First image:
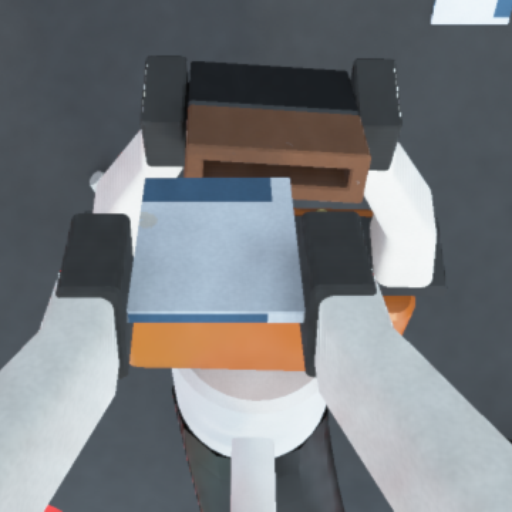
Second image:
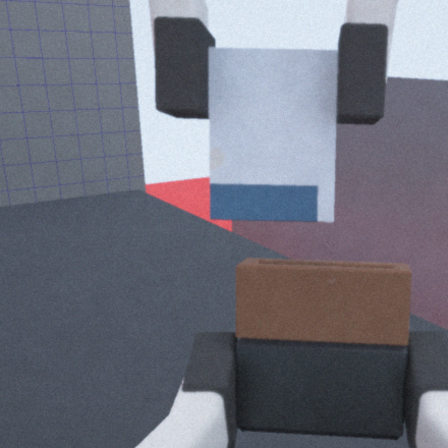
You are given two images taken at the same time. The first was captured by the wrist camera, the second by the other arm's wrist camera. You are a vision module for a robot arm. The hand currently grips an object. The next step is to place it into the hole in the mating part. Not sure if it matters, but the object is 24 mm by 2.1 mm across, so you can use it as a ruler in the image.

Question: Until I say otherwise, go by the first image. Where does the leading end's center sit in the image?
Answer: (217, 182)

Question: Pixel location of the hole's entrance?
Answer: (276, 175)

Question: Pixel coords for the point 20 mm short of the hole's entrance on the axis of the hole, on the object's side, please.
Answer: (283, 248)

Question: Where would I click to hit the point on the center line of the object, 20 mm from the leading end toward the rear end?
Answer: (216, 260)

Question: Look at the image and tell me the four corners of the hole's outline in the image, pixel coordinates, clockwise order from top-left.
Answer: (203, 161), (351, 170), (347, 189), (202, 180)

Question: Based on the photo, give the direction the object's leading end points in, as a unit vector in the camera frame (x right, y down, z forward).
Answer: [0.01, -0.53, 0.85]

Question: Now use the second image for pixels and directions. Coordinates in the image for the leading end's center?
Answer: (272, 220)

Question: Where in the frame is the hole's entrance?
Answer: (324, 263)

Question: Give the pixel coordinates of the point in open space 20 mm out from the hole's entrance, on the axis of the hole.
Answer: (327, 157)

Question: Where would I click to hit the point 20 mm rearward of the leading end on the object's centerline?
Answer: (273, 115)

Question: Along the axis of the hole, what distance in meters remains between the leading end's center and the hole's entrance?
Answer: 0.0077 m

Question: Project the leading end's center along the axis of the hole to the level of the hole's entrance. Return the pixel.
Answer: (271, 259)

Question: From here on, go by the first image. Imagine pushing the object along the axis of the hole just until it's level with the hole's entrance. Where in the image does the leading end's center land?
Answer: (217, 156)

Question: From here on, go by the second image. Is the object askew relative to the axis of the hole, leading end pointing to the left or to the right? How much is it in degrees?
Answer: 0.4 degrees right

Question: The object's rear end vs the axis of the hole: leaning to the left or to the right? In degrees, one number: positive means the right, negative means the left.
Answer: -0.4

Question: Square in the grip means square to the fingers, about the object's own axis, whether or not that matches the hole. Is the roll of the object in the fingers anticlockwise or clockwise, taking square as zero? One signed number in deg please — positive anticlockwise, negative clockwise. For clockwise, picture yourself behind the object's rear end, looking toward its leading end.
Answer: 0.0

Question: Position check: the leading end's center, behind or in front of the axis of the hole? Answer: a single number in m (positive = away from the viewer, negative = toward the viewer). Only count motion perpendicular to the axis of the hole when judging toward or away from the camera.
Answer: 0.0043

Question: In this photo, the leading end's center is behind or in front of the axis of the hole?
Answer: Behind

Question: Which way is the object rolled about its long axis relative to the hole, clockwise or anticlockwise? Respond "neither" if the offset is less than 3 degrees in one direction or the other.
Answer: Anticlockwise

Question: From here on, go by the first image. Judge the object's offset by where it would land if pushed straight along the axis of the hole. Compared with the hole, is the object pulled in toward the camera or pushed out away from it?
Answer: Pulled in

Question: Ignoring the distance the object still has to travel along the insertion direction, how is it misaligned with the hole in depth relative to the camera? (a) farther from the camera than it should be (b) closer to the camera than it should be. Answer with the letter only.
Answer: b
